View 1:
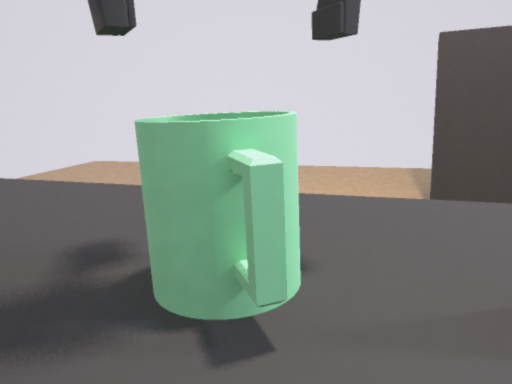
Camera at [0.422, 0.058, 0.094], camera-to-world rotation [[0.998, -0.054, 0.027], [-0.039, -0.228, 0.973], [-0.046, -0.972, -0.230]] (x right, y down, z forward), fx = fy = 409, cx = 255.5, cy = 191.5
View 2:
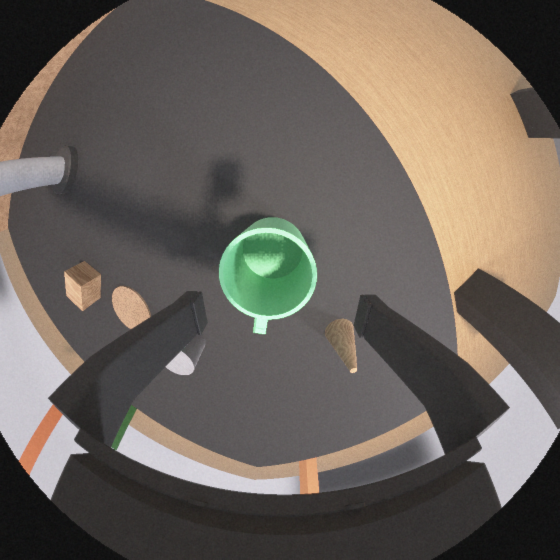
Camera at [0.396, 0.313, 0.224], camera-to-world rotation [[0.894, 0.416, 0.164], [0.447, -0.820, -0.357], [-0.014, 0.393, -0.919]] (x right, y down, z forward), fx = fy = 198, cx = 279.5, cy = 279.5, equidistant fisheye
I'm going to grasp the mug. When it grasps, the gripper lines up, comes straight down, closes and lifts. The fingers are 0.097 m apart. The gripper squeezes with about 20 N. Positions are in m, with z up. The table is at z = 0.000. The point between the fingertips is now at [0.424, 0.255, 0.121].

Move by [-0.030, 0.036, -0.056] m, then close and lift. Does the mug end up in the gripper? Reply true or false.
false

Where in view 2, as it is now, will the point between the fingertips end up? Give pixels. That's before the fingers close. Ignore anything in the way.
[267, 223]

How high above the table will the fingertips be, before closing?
0.066 m
